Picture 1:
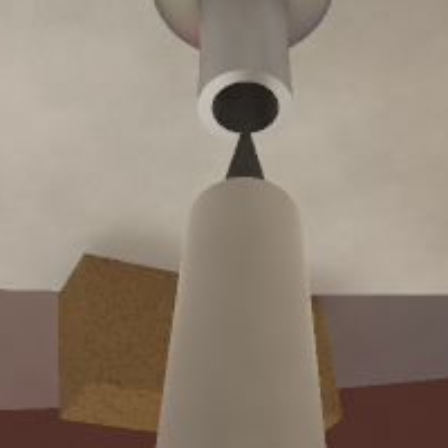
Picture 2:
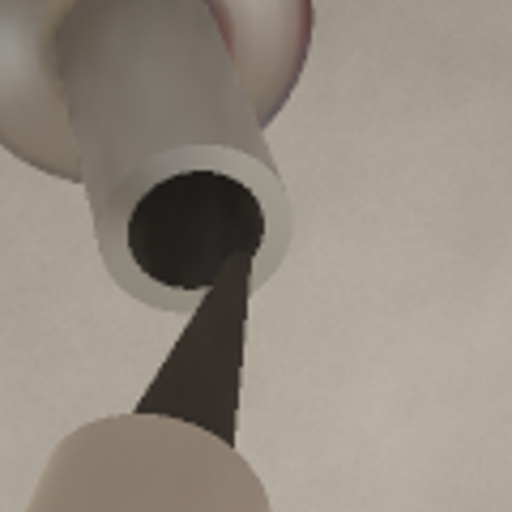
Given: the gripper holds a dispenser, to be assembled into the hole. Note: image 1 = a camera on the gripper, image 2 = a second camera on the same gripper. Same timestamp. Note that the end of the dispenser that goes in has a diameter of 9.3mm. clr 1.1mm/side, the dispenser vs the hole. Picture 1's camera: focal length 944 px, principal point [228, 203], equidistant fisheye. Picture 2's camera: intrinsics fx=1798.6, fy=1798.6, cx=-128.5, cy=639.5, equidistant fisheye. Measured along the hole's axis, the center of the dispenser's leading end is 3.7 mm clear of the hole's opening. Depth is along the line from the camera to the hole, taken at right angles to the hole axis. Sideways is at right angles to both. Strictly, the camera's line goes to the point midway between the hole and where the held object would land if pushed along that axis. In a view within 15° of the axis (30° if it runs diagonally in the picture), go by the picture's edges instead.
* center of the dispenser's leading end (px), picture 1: [245, 136]
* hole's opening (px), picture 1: [245, 108]
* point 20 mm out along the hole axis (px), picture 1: [247, 189]
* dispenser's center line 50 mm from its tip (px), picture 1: [243, 284]
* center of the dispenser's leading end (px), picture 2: [240, 259]
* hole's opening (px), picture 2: [196, 231]
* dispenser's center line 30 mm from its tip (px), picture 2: [170, 468]
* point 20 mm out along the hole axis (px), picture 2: [238, 371]
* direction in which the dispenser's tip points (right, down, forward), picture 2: [0.32, -0.64, 0.70]
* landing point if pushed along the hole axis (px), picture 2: [232, 236]
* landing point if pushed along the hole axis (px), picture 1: [245, 122]

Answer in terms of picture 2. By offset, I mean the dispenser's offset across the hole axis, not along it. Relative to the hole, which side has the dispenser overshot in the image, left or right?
Right

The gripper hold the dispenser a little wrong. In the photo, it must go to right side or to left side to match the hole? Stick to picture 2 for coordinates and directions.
Left side

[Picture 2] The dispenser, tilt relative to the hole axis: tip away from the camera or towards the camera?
away

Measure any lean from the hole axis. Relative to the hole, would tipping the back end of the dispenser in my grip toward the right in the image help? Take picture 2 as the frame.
Yes

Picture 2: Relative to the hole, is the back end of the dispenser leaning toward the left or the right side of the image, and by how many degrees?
Toward the left side, 17 degrees

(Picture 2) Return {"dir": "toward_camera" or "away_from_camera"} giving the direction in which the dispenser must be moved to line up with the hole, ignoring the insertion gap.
{"dir": "toward_camera"}
